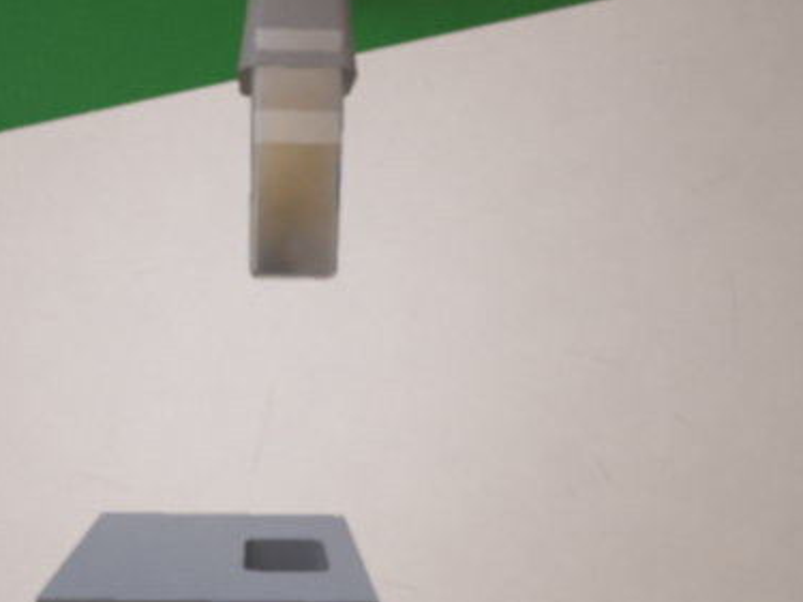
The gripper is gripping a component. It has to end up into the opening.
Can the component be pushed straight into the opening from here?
Yes. It's lined up and straight, so push it straight in.
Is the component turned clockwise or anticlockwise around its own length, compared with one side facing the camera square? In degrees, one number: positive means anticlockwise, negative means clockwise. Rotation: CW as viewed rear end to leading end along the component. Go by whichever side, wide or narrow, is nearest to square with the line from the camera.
3
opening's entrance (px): [285, 554]
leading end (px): [291, 277]
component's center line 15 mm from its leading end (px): [295, 116]
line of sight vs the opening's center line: 67°
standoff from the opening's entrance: 29 mm
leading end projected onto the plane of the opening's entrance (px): [285, 554]
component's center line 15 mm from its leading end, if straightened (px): [295, 116]
